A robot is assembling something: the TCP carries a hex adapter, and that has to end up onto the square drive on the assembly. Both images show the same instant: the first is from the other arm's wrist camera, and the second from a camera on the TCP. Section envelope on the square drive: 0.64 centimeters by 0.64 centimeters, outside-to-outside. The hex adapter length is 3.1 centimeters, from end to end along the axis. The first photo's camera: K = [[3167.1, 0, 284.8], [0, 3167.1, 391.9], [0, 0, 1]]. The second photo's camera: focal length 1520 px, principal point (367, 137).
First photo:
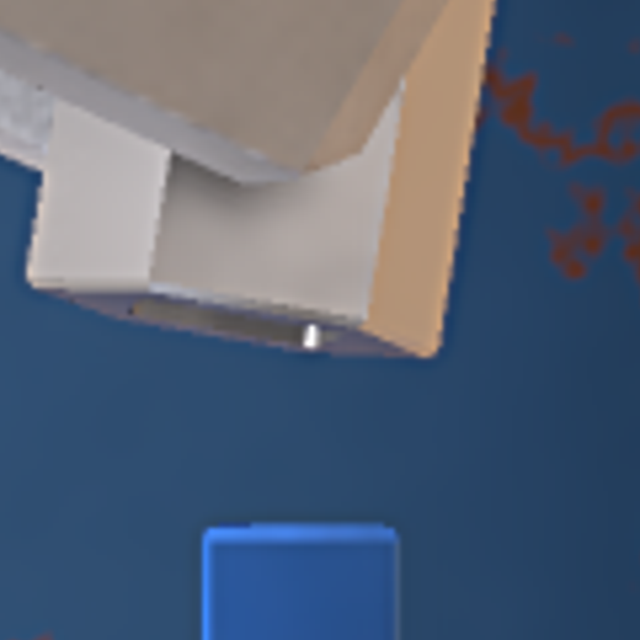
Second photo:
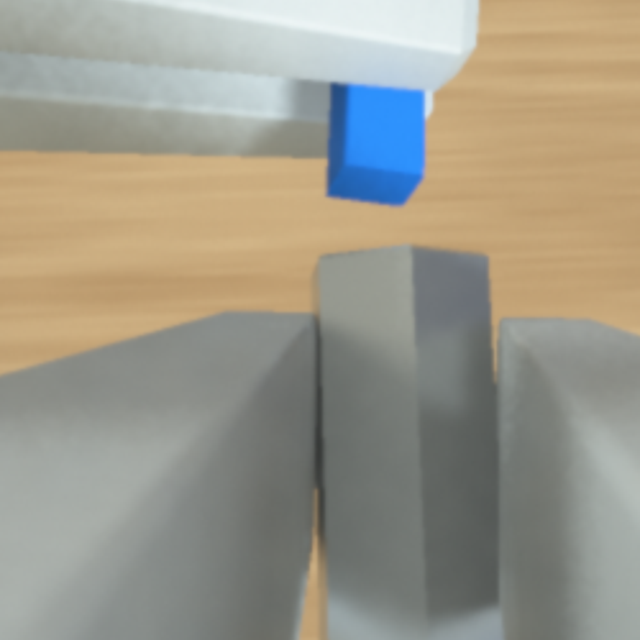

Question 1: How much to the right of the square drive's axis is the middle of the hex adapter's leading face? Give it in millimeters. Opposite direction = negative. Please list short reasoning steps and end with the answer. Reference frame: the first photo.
Leading end at (232, 323), square drive at (300, 533)
Gap along the axis ≈ 7.0 mm
Pushed straight on, it lands at (232, 530)
Its miss has a component of 68.2 px to the left
Scale that way ≈ 29.94 px/mm
Offset = 68.2 / 29.94 = 2.3 mm
=> -2.3
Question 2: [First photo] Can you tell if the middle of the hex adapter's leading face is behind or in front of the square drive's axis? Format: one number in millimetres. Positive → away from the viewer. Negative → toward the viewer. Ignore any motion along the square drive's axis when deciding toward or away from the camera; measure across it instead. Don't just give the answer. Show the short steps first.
The first photo: leading end at (232, 323), square drive at (300, 533)
The second photo: leading end at (397, 262), square drive at (374, 186)
Let g be the gap along the axis, d the offset away from the first photo's camera, and s the offset to the right in the first photo
s ≈ -2.3 mm
In the first photo it looks 7.0 mm out along the axis: 1.0 g + 0.08 d = 7.0
In the second photo it looks 1.9 mm across the axis (right is positive): 0.97 d - 0.24 s = 1.9
Solving: g = 6.9 mm, d = 1.4 mm
=> +1.4
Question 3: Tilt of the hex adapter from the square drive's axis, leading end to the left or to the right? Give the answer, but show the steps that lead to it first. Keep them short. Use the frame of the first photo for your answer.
Leading end at (232, 323)
10 mm back along its center line: (280, 32)
If it were straight, that would be at (231, 24)
The difference has a component of 48.7 px to the right
At about 29.76 px/mm, that's 48.7 / 29.76 = 1.6 mm
Its rear end leans asin(1.6 / 10) = 9° that way, so its leading end points to the left
=> Left
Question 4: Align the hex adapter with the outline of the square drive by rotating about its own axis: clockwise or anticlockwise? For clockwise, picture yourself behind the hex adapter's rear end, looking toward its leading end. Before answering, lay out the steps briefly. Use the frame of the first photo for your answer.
Across its leading end, its midline runs from (37, 288) to (423, 357)
Matched to the square drive, that would run from (37, 291) to (427, 355)
So it's rolled about 8° anticlockwise
=> Clockwise
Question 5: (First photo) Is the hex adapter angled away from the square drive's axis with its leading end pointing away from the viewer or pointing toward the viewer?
Toward
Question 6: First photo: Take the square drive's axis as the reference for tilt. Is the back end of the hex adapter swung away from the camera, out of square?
Yes
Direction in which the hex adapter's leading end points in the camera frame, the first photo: [-0.16, 0.98, -0.07]
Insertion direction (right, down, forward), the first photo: [0.00, 1.00, 0.03]
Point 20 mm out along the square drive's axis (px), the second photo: (366, 443)
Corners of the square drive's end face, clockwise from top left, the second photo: (344, 164), (425, 175), (402, 207), (324, 196)
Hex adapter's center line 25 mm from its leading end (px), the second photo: (411, 618)
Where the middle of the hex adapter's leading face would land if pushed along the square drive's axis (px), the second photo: (399, 176)
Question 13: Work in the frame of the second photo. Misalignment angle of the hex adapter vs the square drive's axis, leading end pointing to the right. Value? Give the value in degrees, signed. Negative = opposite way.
-4
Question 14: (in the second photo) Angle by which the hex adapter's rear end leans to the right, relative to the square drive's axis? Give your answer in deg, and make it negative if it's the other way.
+4
